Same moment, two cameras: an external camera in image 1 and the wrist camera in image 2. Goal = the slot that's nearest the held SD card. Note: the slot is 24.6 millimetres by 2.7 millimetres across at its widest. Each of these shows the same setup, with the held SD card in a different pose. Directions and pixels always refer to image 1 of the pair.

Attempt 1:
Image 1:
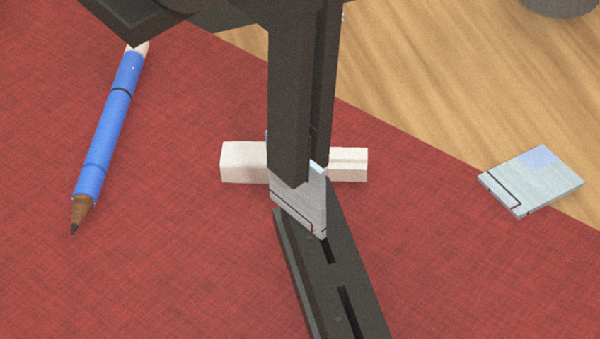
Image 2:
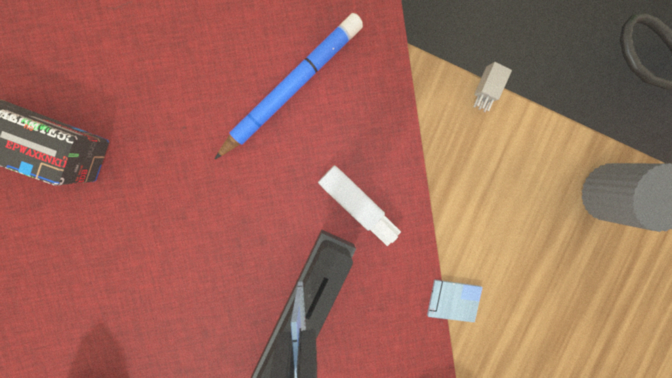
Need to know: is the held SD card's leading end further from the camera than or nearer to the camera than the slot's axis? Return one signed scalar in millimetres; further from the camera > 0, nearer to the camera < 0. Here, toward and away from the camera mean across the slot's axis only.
-2.0
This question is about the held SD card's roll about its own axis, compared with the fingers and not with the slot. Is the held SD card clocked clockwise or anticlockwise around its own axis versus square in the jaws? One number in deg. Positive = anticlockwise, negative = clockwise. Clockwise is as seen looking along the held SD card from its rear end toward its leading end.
0
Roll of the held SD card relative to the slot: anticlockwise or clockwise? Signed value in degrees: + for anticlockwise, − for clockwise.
28

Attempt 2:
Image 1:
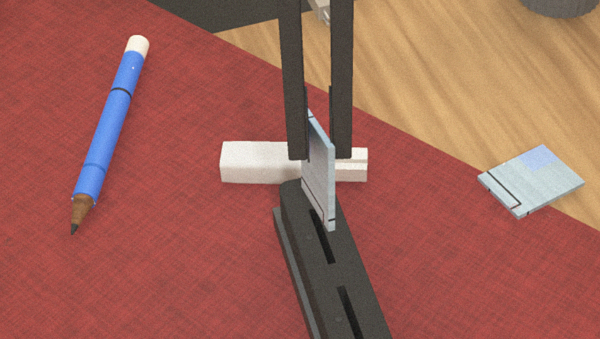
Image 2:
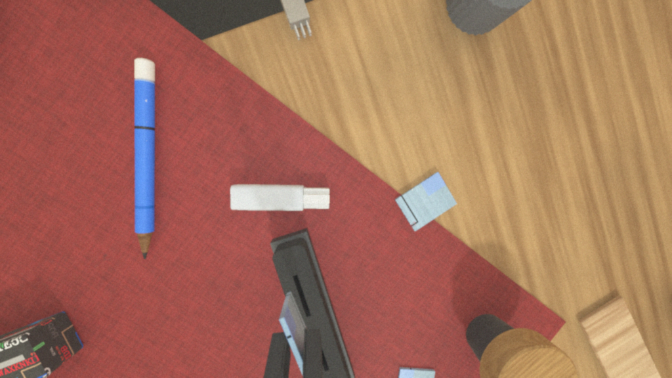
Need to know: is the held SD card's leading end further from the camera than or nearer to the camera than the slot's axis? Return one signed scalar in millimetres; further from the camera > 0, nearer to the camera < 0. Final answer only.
-1.6
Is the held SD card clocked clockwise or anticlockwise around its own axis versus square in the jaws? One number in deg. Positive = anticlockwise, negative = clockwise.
20
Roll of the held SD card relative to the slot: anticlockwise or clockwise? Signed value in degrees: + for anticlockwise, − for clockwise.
6

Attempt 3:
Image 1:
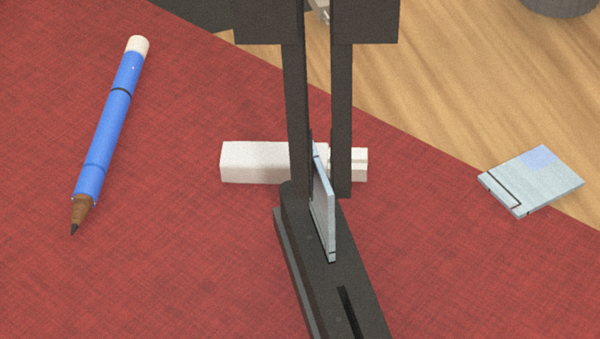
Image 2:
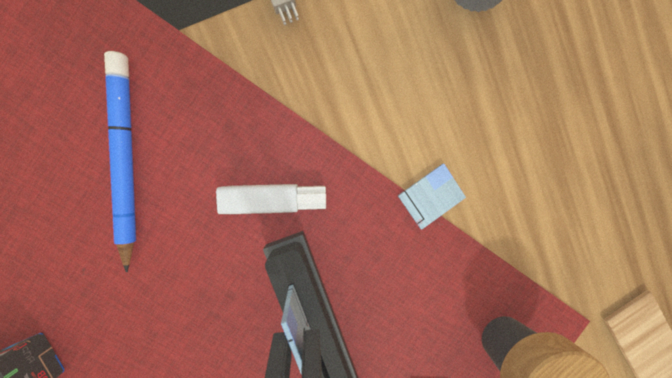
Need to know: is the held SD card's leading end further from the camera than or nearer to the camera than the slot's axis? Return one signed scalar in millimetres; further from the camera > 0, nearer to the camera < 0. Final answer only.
0.0
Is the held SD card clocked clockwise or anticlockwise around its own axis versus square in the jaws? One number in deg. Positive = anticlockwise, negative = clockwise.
17
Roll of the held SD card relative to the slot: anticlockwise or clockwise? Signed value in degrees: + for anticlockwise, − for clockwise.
0

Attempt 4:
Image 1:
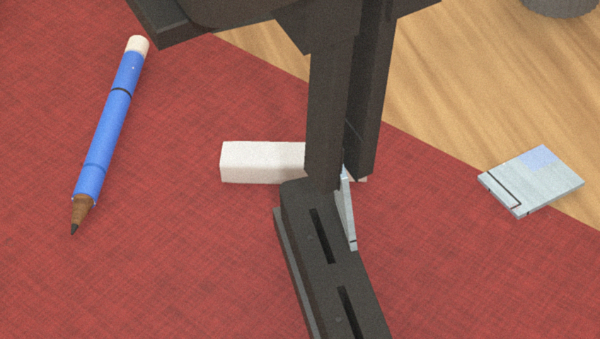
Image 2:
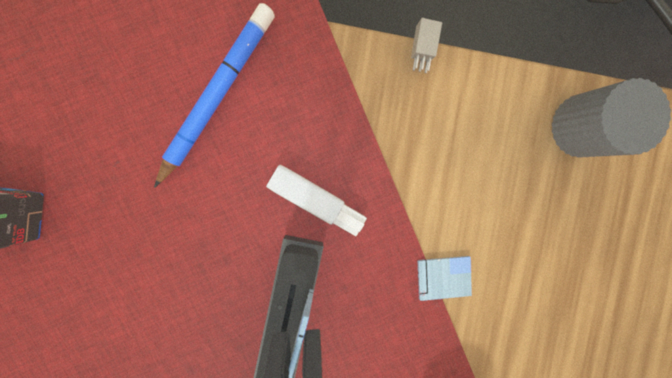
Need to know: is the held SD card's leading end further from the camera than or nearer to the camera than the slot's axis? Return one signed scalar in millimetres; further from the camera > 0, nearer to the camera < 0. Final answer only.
2.3
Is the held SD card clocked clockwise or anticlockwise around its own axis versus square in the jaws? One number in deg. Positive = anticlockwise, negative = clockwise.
-19
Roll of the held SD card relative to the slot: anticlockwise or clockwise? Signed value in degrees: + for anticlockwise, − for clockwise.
-4

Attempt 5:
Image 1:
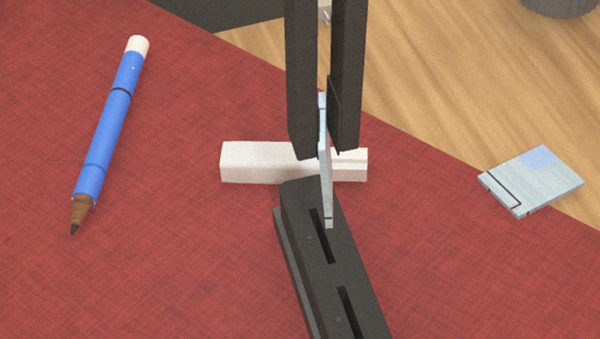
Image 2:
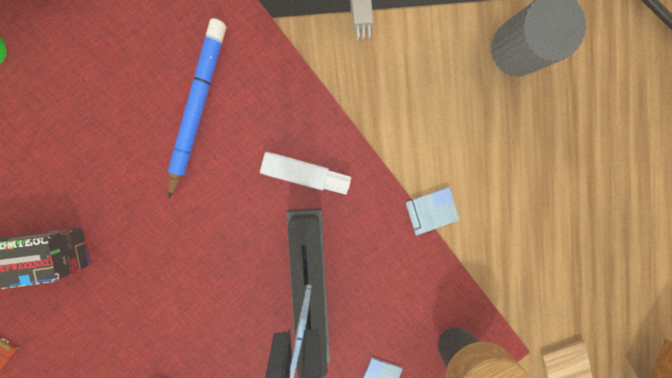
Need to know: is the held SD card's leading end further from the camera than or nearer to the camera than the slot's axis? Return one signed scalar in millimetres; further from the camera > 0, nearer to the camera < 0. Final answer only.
-10.2
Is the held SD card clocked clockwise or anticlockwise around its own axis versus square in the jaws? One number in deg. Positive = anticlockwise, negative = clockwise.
-16
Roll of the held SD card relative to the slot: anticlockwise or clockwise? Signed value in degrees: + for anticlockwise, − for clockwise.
-16
